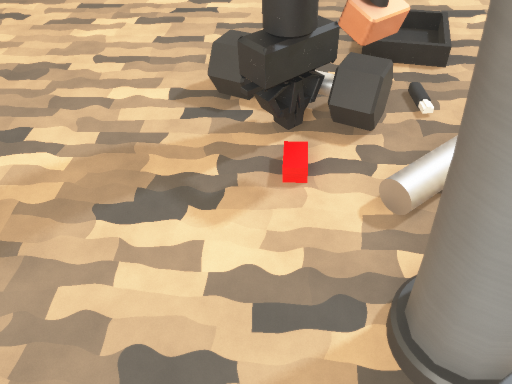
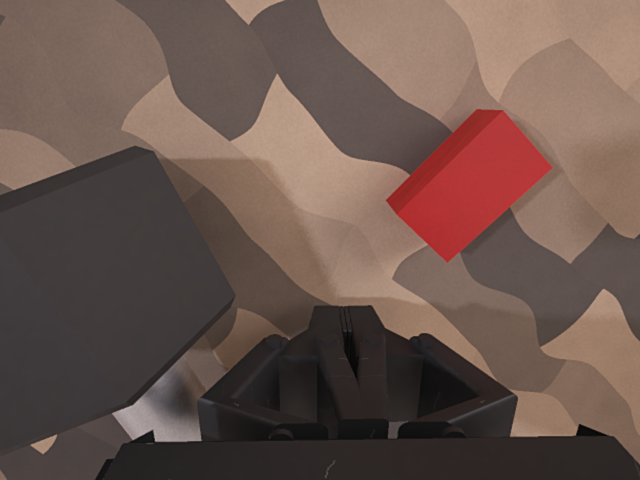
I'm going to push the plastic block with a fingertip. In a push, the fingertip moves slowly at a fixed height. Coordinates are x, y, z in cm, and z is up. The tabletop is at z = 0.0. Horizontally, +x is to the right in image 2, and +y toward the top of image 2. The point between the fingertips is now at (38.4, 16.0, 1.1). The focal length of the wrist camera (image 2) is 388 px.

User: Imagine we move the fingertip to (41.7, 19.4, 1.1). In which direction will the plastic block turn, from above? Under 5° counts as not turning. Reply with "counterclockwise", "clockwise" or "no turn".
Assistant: counterclockwise
